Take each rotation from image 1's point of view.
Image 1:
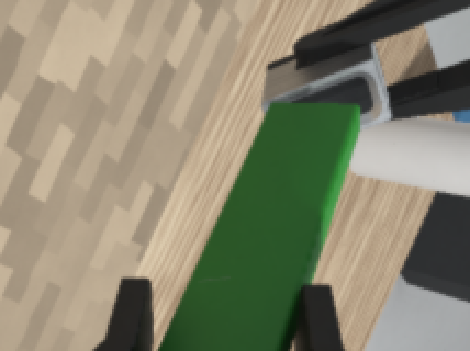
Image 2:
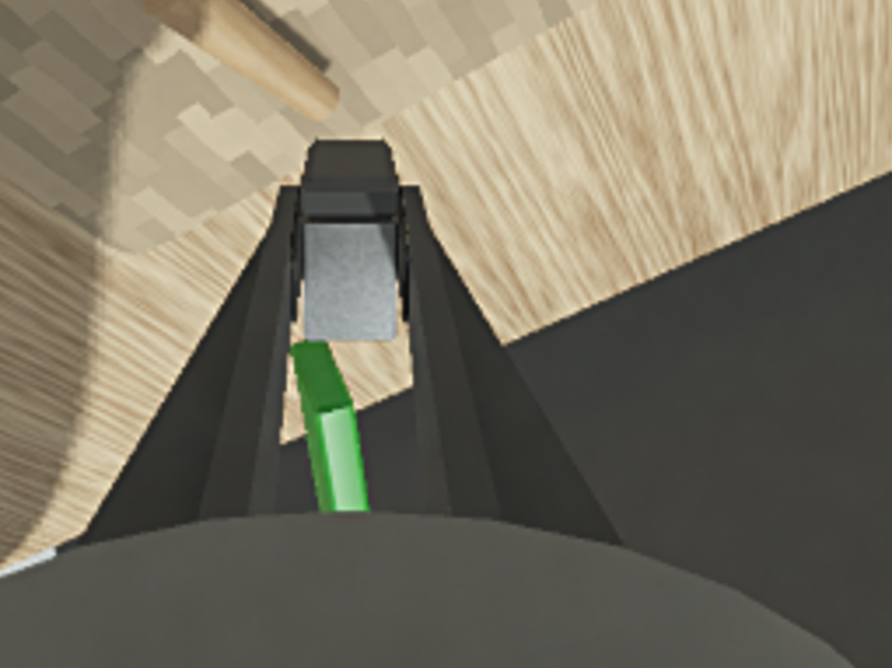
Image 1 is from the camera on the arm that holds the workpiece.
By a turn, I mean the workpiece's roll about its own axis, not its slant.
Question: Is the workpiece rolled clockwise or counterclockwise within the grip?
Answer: Counterclockwise
